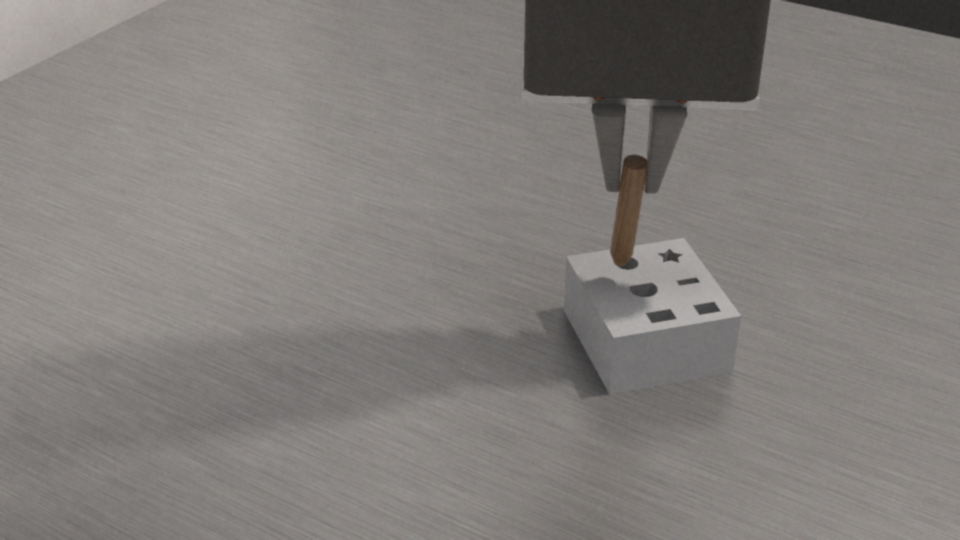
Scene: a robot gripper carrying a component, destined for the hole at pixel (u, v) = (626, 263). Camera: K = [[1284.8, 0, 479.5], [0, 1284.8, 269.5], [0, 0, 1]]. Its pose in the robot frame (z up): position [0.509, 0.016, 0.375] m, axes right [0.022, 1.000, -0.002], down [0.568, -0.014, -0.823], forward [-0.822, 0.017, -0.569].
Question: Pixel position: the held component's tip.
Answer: (619, 262)
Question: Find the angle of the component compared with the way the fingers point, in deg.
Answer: 8°
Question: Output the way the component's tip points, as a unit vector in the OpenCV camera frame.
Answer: [-0.04, 0.74, 0.68]
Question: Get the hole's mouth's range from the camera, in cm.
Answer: 61.2 cm
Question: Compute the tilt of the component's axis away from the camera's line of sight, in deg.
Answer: 48°
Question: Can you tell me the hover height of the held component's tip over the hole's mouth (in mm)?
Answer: 10.9 mm
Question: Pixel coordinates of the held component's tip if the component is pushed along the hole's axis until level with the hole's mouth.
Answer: (618, 281)
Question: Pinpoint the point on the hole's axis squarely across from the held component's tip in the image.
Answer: (628, 243)
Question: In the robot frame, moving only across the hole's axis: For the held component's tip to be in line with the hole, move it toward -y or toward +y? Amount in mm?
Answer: +y, 5.7 mm
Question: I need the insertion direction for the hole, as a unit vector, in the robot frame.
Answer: [0.00, 0.00, -1.00]
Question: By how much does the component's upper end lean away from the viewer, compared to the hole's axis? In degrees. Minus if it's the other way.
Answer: -8
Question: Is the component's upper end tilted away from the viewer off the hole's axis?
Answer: No
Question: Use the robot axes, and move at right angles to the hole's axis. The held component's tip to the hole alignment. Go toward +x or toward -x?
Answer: -x
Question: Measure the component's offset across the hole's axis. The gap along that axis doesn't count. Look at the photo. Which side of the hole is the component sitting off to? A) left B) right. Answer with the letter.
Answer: A
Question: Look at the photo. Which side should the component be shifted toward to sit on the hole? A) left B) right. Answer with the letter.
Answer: B
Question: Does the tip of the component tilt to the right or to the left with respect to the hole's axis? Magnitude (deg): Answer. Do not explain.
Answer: Left, 4°
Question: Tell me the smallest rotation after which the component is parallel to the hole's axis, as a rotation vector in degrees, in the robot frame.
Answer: [2, -8, 0]
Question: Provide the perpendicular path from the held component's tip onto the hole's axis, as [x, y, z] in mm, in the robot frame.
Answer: [-15.0, 5.7, 0.0]
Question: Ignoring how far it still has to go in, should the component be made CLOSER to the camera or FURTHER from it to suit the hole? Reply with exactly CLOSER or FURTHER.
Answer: FURTHER
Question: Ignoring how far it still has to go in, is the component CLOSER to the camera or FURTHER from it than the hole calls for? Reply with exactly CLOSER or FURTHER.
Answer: CLOSER
